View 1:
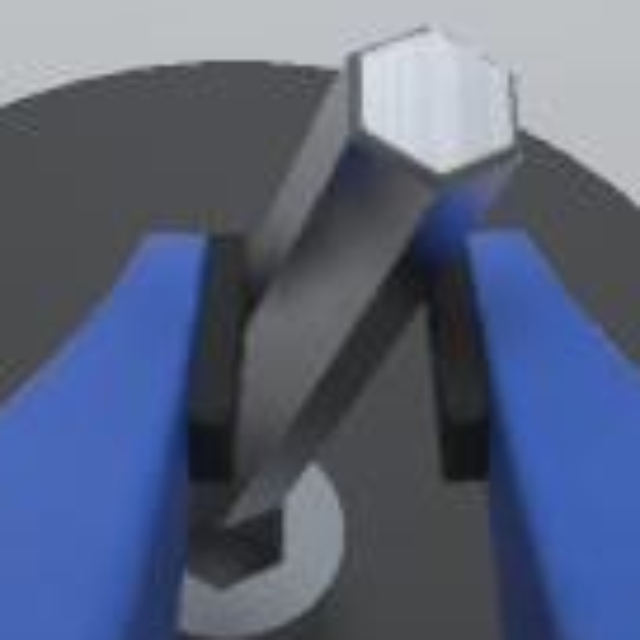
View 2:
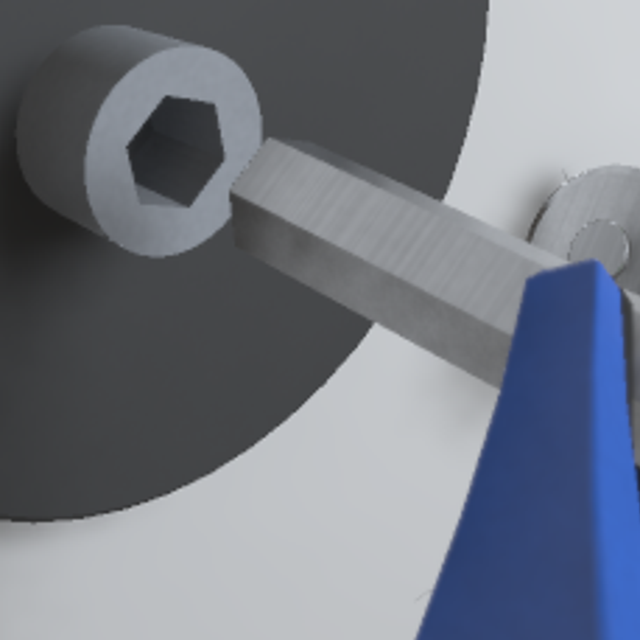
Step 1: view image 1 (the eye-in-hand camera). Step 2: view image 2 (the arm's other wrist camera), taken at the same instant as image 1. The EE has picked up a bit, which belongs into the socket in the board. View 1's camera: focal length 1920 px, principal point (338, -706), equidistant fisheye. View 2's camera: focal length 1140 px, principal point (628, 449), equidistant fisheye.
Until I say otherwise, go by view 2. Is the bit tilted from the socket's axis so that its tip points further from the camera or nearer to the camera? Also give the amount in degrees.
Nearer, 8.8°
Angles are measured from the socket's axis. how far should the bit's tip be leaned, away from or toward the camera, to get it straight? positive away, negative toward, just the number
+8.8°
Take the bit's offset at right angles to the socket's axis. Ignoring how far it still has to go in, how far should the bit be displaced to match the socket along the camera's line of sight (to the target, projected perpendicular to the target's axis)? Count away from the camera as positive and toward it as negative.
+0.8 mm
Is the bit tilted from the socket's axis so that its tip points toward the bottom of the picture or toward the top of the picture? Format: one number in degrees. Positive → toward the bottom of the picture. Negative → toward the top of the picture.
-3.0
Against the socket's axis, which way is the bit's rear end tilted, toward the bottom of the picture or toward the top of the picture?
Down
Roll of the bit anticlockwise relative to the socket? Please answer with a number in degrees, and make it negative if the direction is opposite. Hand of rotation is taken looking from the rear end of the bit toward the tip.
0.0
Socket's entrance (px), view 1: (222, 528)
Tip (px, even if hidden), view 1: (218, 470)
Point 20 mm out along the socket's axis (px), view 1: (234, 428)
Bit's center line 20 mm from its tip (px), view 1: (287, 355)
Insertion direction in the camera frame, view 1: [-0.09, 0.83, 0.55]
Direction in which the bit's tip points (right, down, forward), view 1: [-0.25, 0.81, 0.53]
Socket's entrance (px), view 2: (177, 152)
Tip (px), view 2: (267, 190)
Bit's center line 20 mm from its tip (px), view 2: (486, 300)
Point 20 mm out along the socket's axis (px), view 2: (338, 219)
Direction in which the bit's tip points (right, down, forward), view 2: [-0.84, -0.45, 0.29]
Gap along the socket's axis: 13.0 mm
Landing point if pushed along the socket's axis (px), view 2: (169, 150)
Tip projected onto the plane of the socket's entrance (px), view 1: (211, 531)
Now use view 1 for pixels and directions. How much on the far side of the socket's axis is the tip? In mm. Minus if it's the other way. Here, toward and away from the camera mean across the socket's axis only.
-0.4
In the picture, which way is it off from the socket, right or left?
left
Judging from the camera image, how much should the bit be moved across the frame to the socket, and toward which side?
0.7 mm toward the right
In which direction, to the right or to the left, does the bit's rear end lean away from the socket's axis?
Right
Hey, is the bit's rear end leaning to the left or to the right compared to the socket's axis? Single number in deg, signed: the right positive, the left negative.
9.3
